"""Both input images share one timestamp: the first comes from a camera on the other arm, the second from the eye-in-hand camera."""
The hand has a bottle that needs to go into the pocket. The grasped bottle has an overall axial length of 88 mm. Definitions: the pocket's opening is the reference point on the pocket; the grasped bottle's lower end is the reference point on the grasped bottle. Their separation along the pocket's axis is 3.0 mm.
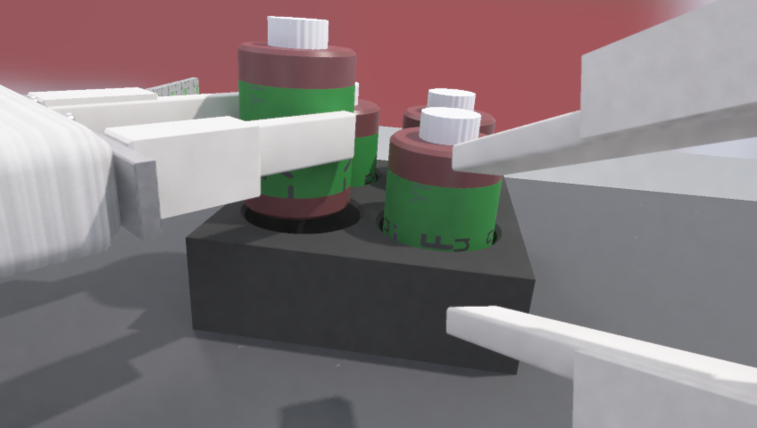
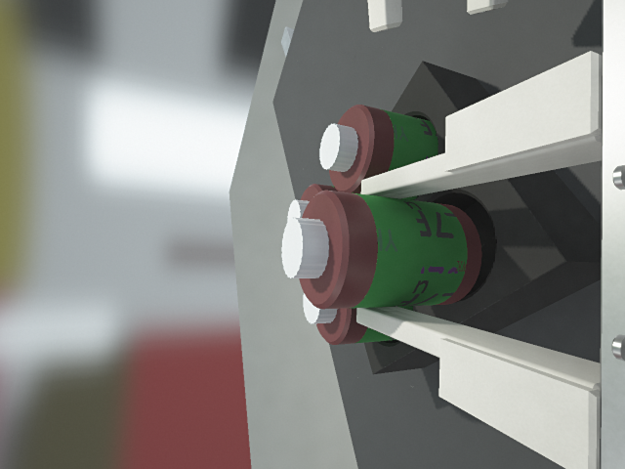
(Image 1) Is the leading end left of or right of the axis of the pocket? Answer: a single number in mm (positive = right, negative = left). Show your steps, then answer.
Leading end at (297, 201), pocket at (303, 209)
Gap along the axis ≈ 3.0 mm
Pushed straight in, it lands at (296, 206)
Its miss has a component of 6.6 px left
Scale that way ≈ 1.97 px/mm
Offset = 6.6 / 1.97 = 3.4 mm
=> -3.4
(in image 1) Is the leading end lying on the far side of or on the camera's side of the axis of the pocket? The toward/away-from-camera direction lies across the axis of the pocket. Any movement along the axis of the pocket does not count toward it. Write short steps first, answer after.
Image 1: leading end at (297, 201), pocket at (303, 209)
Image 2: leading end at (441, 254), pocket at (446, 245)
Let g be the gap along the axis, d the offset away from image 1's camera, and s the offset to the right in image 1
s ≈ -3.3 mm
In image 1 it looks 4.2 mm out along the axis: 0.93 g + 0.36 d = 4.2
In image 2 it looks 5.1 mm across the axis (down is positive): 0.79 d - 0.61 s = 5.1
Solving: g = 3.0 mm, d = 3.9 mm
=> far side
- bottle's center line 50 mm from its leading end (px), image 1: (297, 103)
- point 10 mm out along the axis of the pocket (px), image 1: (303, 190)
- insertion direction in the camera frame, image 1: [-0.06, 0.93, 0.37]
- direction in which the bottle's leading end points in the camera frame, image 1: [-0.06, 0.93, 0.37]
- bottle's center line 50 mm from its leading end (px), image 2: (364, 250)
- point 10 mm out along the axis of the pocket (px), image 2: (432, 244)
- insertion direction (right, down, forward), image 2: [0.92, 0.06, 0.40]
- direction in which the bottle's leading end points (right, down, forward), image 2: [0.92, 0.06, 0.40]
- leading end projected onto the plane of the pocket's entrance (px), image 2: (446, 254)
